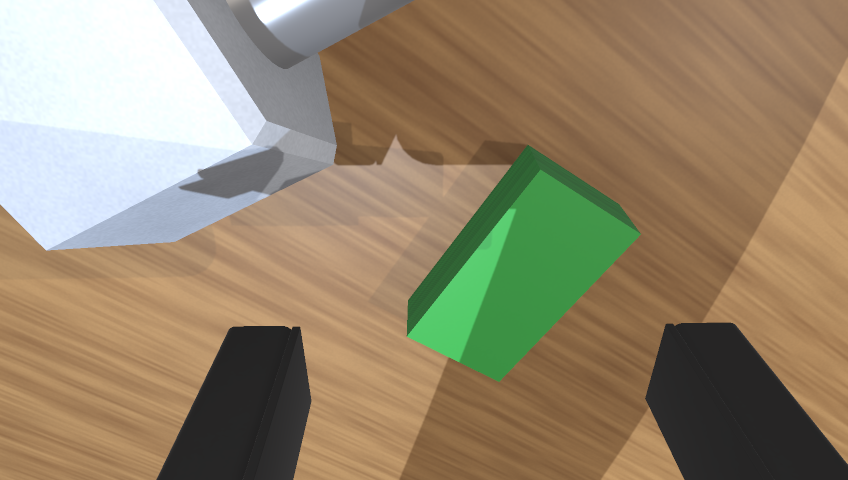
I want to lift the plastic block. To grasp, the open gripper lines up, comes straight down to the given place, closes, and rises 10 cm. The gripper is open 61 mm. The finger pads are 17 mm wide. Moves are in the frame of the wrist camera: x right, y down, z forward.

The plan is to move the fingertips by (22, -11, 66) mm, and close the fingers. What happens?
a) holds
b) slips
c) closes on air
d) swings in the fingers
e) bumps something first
e
